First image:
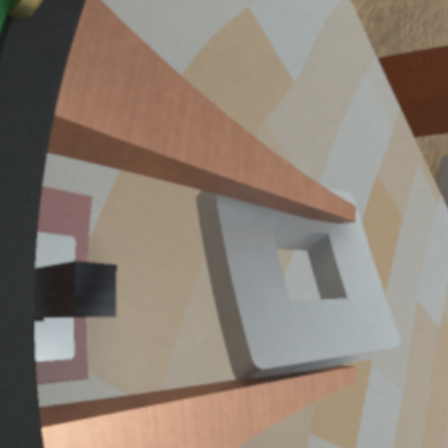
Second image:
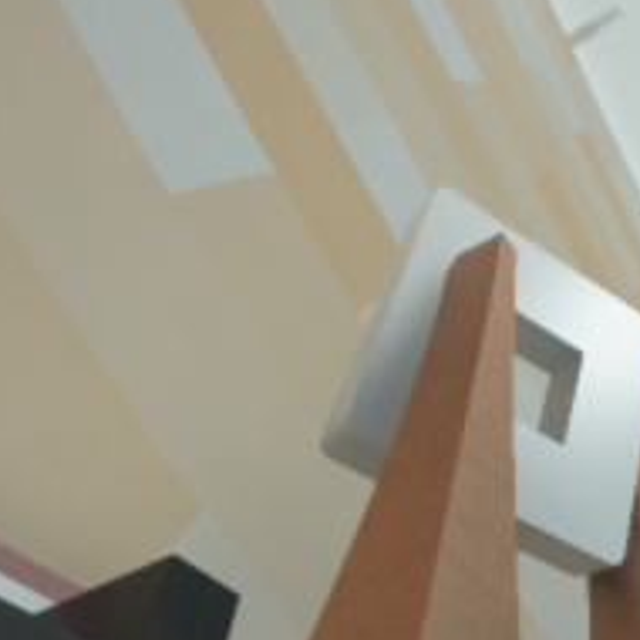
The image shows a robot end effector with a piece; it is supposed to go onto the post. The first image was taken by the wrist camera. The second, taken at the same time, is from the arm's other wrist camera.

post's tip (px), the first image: x=96, y=289
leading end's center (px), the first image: x=288, y=281
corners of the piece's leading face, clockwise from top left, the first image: x=193, y=193, x=332, y=209, x=378, y=358, x=234, y=384
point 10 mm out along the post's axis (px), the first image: x=126, y=287
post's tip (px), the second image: x=196, y=613
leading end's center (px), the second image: x=494, y=393
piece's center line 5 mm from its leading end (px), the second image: x=524, y=373
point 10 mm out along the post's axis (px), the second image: x=271, y=584
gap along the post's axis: 35.2 mm
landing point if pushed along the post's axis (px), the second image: x=224, y=513
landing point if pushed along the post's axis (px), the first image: x=147, y=289
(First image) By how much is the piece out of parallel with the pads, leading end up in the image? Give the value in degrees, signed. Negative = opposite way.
-22
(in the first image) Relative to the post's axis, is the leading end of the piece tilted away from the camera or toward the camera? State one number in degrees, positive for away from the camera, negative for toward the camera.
15
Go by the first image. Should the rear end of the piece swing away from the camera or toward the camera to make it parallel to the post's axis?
away
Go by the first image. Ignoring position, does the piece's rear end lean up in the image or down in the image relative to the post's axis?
up
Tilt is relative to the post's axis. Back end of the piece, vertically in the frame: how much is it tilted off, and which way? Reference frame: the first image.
23°, up
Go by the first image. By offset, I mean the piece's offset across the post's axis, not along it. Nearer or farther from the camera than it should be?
farther
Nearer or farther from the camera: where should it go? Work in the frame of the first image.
nearer
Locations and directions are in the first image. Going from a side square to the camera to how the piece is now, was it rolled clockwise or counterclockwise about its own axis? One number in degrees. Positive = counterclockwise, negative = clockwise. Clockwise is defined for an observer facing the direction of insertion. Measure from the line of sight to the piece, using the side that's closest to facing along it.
-29
